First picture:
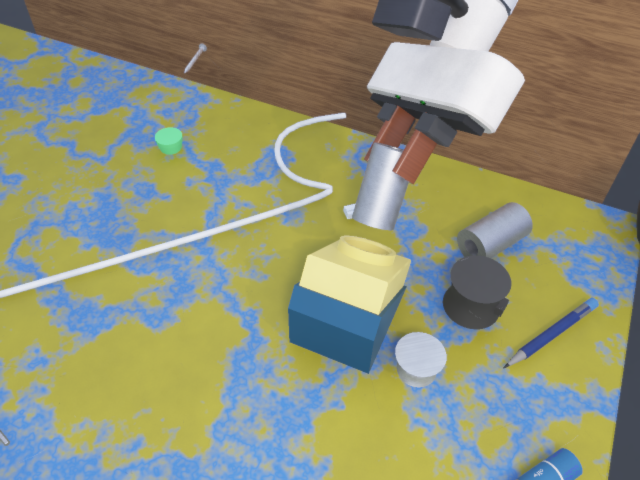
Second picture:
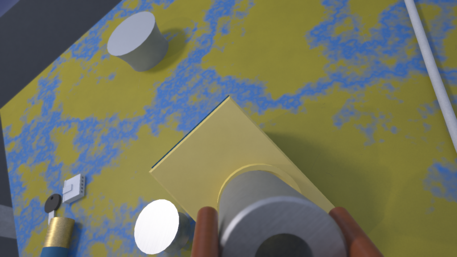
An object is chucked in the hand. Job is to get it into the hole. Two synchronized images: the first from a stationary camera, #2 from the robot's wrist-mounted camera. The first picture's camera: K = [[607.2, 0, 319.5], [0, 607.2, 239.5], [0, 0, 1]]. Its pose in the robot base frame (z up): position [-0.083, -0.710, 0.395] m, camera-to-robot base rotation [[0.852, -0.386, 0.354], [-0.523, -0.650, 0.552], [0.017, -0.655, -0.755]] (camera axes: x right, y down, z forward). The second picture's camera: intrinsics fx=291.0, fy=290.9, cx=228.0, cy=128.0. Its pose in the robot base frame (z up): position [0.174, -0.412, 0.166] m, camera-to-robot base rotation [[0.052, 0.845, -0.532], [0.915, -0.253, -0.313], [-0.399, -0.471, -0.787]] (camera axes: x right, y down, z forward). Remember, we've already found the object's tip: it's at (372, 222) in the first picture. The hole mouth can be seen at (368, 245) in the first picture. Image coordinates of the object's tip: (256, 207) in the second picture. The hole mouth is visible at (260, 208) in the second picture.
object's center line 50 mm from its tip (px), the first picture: (391, 163)
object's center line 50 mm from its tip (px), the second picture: (276, 247)
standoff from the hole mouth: 20.8 mm
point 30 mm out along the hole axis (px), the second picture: (270, 225)
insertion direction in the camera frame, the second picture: [-0.03, 0.03, 1.00]
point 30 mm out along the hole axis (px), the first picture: (378, 211)
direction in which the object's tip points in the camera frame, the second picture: [-0.02, 0.03, 1.00]
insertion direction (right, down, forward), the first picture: [-0.26, 0.94, 0.23]
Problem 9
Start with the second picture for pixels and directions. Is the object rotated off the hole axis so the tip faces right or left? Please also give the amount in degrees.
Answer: 0 degrees
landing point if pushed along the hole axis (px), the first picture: (365, 246)
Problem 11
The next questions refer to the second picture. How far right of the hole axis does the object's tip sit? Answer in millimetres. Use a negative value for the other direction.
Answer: -5.0
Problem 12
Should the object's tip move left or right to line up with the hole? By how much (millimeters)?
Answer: right, 5.0 mm
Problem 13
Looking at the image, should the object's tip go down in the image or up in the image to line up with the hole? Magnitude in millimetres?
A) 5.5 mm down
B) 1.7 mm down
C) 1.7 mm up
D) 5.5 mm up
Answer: A
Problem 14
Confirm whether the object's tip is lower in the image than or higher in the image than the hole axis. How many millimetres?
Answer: higher, 5.5 mm
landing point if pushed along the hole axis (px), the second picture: (251, 198)
